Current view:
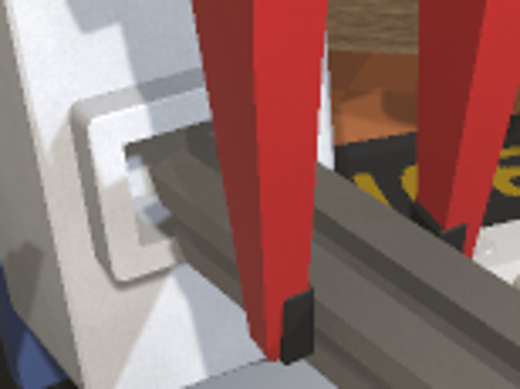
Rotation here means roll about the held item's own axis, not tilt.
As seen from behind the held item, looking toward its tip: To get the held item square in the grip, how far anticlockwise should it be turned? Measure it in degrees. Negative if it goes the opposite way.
-9.4
